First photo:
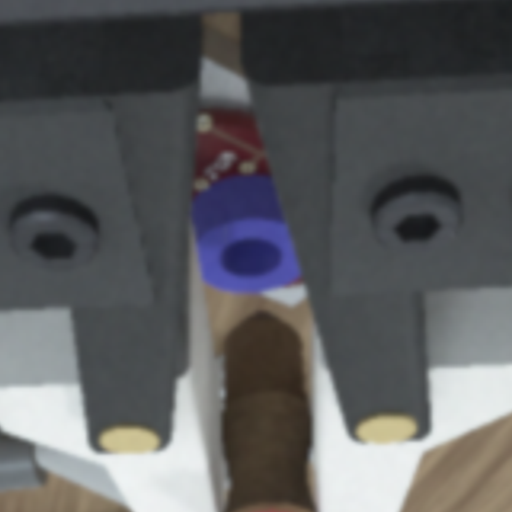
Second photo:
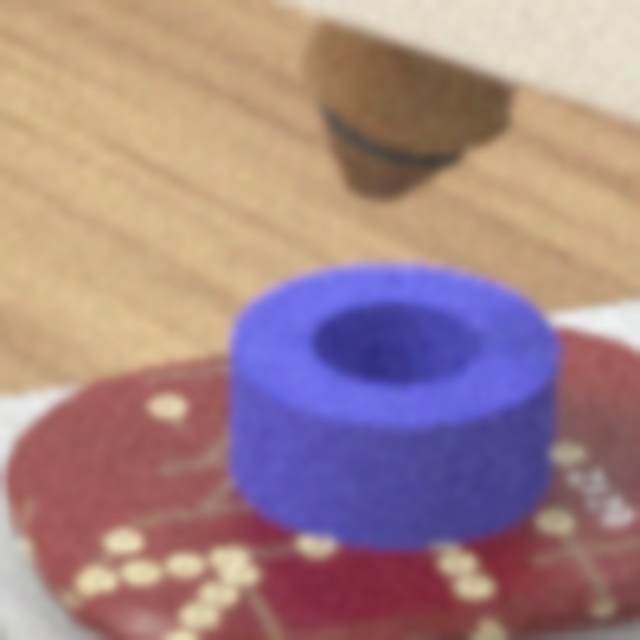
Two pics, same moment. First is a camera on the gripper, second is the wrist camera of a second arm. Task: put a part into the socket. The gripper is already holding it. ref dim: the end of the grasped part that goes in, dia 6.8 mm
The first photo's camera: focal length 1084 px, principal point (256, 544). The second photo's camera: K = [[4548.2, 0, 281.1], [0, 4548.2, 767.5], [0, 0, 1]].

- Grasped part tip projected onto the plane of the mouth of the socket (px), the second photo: (367, 344)
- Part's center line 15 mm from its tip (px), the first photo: (265, 409)
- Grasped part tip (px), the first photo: (261, 319)
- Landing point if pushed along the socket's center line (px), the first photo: (258, 262)
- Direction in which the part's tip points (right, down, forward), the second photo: [-0.27, 0.71, 0.65]
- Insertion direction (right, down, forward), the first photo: [-0.05, -0.93, 0.36]
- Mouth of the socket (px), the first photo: (250, 258)

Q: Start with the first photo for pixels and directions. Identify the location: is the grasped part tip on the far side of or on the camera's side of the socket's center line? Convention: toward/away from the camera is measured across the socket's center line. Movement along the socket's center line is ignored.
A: Far side

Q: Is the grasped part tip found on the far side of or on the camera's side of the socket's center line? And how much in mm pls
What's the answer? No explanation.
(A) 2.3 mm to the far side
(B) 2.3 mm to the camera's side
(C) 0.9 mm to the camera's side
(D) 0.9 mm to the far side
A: D
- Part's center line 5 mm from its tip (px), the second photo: (405, 89)

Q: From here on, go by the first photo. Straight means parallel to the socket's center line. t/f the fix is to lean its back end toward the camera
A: false

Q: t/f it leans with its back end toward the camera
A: true
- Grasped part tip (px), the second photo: (373, 182)
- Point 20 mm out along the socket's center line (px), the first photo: (259, 405)
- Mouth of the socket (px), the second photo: (395, 342)
